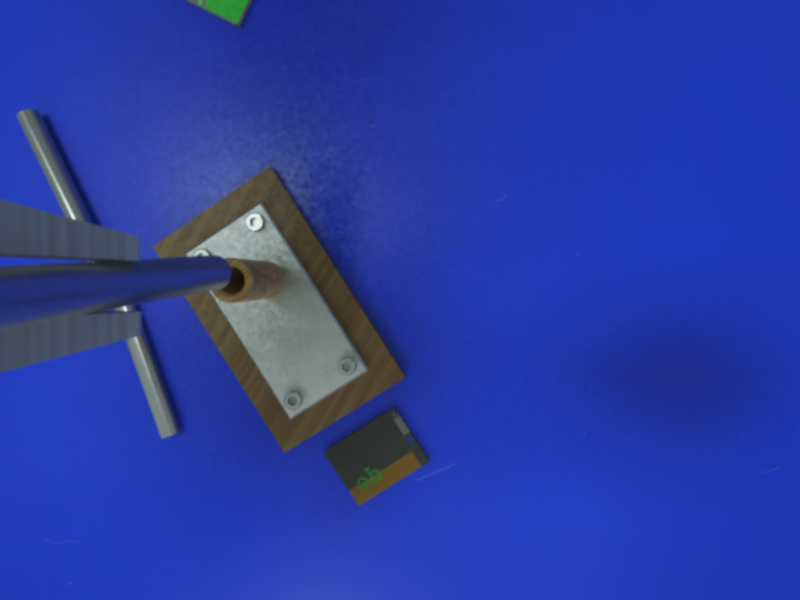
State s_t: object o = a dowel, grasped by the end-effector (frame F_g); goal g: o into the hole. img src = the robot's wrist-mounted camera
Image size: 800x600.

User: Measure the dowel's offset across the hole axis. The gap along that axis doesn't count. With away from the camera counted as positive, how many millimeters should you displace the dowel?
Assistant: 12 mm

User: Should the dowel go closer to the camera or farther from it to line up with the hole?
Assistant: Farther

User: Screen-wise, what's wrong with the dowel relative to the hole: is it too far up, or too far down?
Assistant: It's too far up on the screen.

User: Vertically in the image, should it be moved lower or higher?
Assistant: Lower

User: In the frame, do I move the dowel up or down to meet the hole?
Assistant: down

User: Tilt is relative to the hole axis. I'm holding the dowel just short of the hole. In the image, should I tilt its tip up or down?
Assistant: Down

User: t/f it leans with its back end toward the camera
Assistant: false

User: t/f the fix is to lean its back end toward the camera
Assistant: true

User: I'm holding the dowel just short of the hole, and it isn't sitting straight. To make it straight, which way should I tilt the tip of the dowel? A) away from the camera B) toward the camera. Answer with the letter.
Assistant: A
